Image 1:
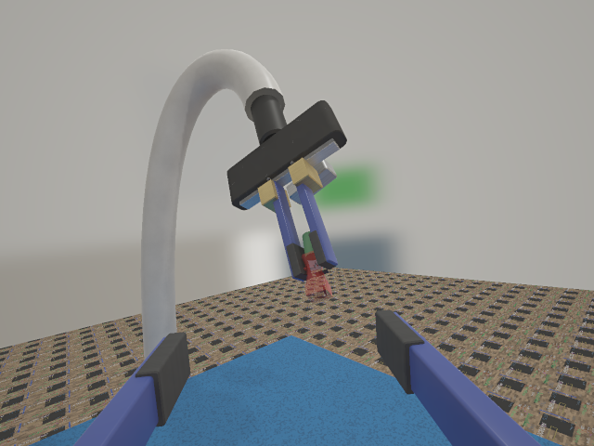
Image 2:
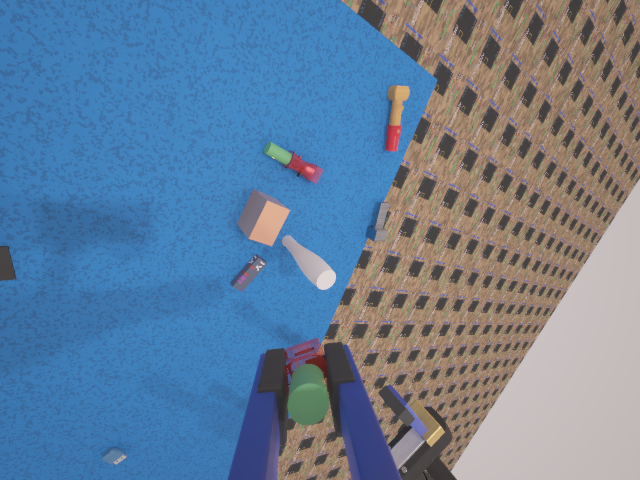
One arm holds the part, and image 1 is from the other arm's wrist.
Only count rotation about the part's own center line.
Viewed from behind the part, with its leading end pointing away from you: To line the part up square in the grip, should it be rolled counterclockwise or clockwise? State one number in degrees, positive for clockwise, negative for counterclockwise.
12
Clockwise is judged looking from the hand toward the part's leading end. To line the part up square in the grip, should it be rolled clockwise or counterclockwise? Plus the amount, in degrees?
Clockwise, 12°
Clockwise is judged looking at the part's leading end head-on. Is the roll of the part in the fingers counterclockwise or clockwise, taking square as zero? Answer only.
Clockwise
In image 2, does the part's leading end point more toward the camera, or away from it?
Away
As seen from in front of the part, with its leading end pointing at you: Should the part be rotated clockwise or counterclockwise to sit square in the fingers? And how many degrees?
Counterclockwise, 12°
